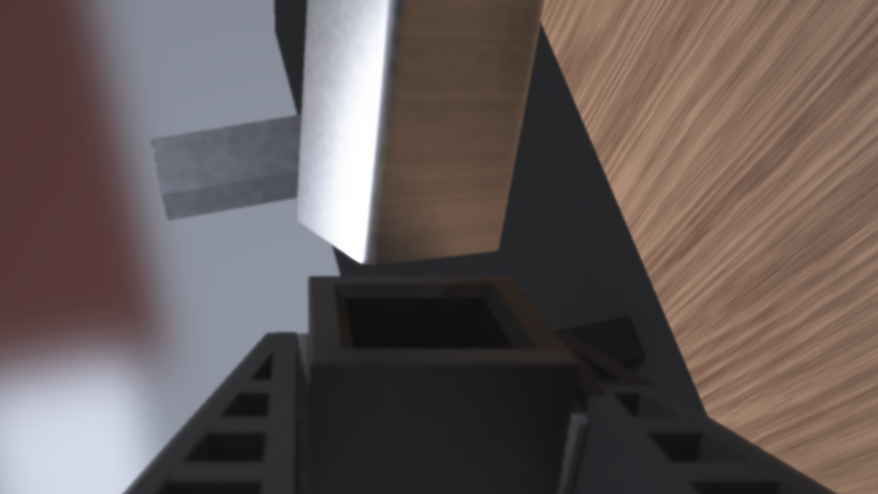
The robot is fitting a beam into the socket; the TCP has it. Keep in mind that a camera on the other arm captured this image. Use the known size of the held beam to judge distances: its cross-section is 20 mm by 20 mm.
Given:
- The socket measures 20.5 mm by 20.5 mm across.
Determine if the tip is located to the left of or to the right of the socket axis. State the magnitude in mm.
left, 4.9 mm
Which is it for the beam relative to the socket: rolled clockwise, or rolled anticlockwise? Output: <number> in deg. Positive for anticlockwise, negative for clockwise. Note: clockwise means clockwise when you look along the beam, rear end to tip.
26
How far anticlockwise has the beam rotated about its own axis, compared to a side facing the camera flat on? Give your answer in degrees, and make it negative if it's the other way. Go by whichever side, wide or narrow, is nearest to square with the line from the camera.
34
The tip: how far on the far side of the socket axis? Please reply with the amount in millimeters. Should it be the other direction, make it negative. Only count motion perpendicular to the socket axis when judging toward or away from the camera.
0.9
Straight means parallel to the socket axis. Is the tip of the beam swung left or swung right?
It's swung left.
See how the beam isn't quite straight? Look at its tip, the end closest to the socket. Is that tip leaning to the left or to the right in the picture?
Left
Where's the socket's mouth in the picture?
(425, 312)
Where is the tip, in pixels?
(393, 233)
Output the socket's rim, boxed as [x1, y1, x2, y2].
[345, 287, 520, 343]
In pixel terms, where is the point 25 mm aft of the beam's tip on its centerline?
(418, 22)
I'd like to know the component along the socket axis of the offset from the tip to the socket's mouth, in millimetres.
10.5 mm
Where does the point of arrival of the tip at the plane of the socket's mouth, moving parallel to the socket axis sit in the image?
(389, 308)
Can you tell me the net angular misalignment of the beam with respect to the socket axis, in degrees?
4 deg
